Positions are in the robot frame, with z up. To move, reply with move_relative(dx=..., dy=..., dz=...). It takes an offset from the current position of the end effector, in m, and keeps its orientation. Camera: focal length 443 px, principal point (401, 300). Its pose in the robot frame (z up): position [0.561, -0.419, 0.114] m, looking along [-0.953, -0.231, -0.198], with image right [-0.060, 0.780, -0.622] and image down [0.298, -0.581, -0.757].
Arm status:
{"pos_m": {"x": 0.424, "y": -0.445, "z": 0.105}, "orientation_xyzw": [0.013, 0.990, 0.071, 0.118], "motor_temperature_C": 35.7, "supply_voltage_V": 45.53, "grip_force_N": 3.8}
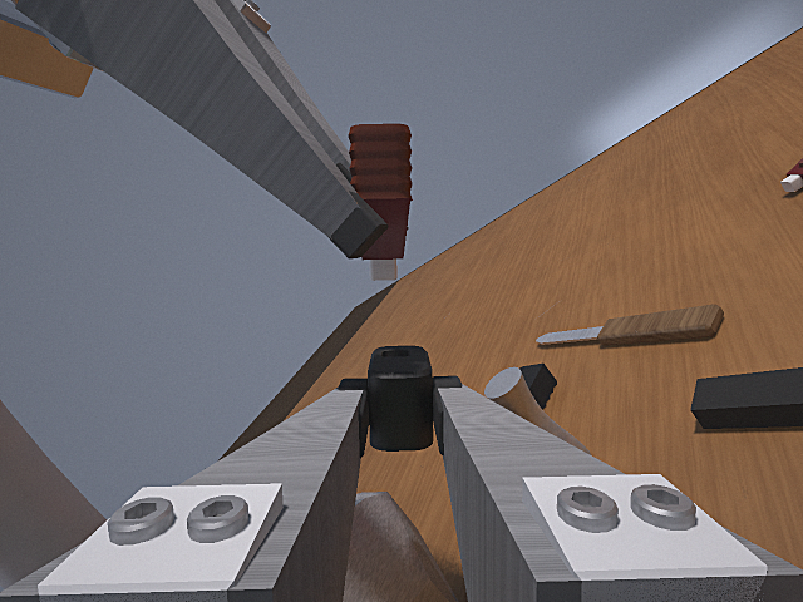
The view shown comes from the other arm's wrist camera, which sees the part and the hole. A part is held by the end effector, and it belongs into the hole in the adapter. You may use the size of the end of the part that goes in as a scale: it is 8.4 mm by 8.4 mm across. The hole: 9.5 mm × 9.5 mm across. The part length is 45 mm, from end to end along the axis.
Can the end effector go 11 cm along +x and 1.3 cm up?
move_relative(dx=0.110, dy=0.000, dz=0.013)
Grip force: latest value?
3.8 N
